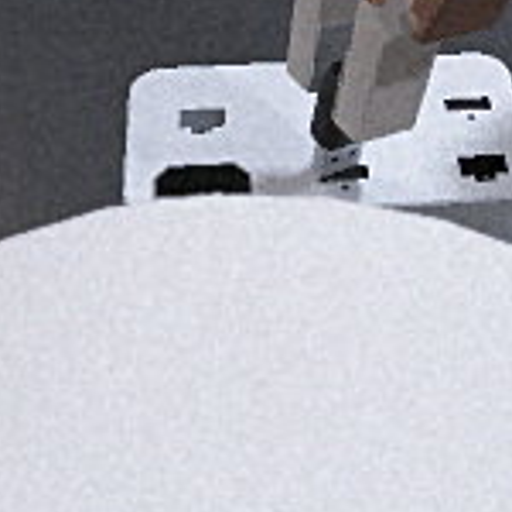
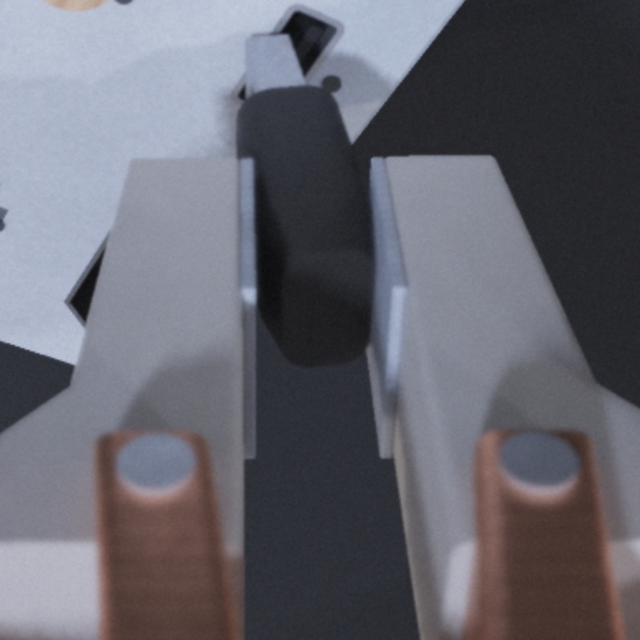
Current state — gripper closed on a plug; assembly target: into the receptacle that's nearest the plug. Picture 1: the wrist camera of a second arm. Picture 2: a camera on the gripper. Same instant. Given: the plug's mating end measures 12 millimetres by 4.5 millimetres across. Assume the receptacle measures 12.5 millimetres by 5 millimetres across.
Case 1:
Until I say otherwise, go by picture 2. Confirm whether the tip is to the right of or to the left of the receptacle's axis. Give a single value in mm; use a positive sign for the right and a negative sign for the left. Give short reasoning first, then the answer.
Tip at [267, 86], receptacle at [286, 63]
Gap along the axis ≈ 1.9 mm
Pushed straight in, it lands at [267, 74]
Its miss has a component of 19.6 px to the left
Scale that way ≈ 9.88 px/mm
Offset = 19.6 / 9.88 = 2.0 mm
Answer: -2.0
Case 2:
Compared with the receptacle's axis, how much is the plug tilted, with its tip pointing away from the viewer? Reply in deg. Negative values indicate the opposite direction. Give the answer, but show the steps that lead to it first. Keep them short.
If it were straight, the plug would be seen about 39° from end-on
It's seen about 34° from end-on
Its back end leans 39 - 34 = 5° toward the viewer, so its tip points away from the viewer
Answer: 5
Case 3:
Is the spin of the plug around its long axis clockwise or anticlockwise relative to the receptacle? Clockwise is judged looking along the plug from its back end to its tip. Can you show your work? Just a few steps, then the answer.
Across its tip, its midline runs from [245, 88] to [289, 84]
Matched to the receptacle, that would run from [247, 78] to [286, 93]
So it's rolled about 28° anticlockwise
Answer: Anticlockwise
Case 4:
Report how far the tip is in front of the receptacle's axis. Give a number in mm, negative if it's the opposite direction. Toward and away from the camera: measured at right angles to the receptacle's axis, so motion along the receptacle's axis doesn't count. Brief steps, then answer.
Picture 2: tip at [267, 86], receptacle at [286, 63]
Picture 1: tip at [334, 165], receptacle at [343, 173]
Let g be the gap along the axis, d the offset away from picture 2's camera, and s the offset to the right in picture 2
s ≈ -2.0 mm
In picture 2 it looks 2.2 mm out along the axis: 0.61 g + 0.79 d + 0.01 s = 2.2
In picture 1 it looks 1.9 mm out along the axis: 0.72 g - 0.41 d - 0.56 s = 1.9
Solving: g = 1.9 mm, d = 1.4 mm
Answer: -1.4
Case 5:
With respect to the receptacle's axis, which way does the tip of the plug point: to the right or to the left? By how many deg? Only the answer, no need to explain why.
Left, 8°
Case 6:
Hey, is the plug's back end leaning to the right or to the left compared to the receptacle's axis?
Right
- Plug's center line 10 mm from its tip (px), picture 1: [341, 137]
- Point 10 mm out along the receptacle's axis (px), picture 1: [344, 143]
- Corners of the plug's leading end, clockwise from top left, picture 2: [244, 36], [290, 32], [288, 133], [245, 136]
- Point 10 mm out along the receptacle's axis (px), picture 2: [288, 127]
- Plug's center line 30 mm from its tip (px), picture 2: [320, 282]
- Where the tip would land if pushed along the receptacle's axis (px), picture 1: [334, 170]
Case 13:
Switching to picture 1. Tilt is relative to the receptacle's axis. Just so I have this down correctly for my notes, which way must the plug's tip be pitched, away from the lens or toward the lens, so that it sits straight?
Toward
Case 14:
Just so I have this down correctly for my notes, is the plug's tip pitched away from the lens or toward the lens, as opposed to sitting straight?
Away
